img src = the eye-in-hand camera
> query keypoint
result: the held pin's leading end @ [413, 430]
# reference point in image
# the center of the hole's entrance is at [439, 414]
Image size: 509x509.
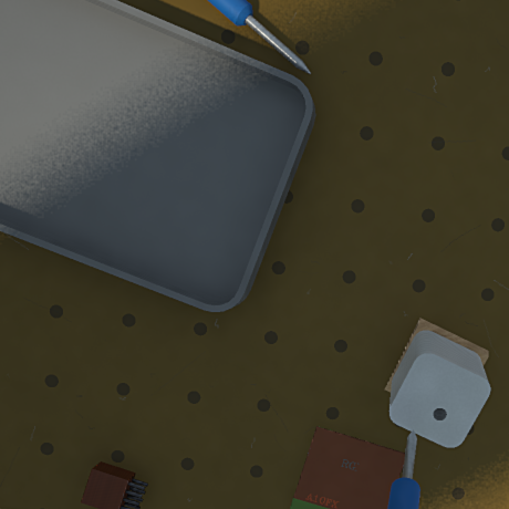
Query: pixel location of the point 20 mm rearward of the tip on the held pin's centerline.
[408, 465]
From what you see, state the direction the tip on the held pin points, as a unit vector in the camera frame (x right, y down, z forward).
[0.10, -0.41, 0.91]
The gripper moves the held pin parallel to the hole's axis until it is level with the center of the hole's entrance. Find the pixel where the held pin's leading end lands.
[413, 428]
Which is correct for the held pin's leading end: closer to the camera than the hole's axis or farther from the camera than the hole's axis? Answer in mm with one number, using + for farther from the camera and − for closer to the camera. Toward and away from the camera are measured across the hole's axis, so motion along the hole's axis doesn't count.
5.0
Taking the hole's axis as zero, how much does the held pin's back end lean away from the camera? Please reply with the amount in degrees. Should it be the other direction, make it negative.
10
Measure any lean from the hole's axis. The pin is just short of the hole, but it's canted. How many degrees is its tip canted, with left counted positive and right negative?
-5°
